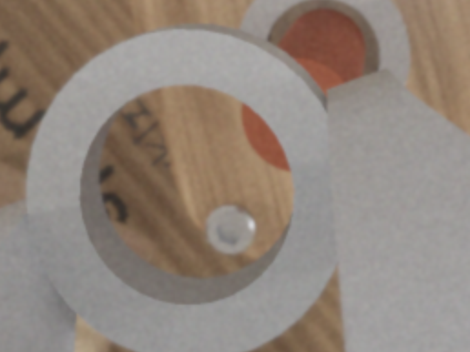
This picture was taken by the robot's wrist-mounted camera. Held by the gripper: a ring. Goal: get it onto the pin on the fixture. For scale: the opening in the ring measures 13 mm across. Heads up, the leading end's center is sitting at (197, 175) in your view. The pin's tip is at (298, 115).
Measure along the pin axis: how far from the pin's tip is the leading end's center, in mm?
Can't tell exactly when looking along the axis: about 17 to 28 mm. A look from the side would settle it.

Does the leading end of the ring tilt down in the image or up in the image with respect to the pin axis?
Down

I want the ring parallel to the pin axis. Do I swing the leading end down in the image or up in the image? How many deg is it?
Up, 3°

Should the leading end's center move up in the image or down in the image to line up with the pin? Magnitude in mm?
Down, 0.2 mm

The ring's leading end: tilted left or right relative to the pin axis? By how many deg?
Left, 2°

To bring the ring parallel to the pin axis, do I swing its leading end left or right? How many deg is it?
Right, 2°
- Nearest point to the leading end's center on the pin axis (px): (271, 181)
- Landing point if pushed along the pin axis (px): (240, 111)
